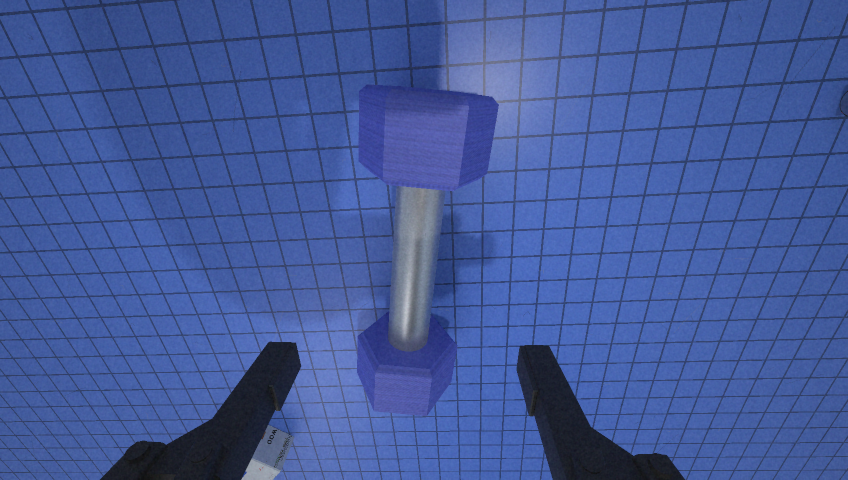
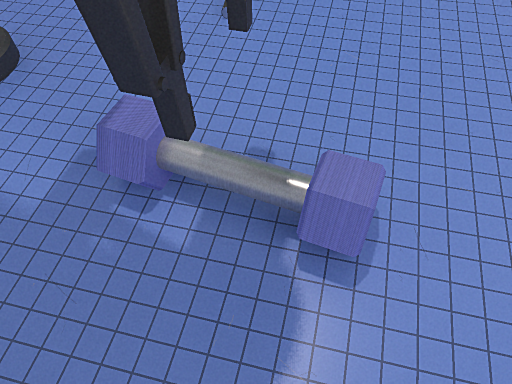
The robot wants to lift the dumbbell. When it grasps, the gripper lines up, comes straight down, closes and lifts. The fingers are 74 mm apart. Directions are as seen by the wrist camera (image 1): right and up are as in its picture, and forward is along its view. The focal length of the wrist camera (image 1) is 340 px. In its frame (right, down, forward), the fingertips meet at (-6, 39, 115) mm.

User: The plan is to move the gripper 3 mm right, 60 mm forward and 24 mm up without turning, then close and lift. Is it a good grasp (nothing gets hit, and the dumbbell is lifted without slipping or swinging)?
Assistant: No

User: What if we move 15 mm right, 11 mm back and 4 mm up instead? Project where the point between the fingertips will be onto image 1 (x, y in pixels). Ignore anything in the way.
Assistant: (455, 355)

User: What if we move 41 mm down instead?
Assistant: (407, 478)
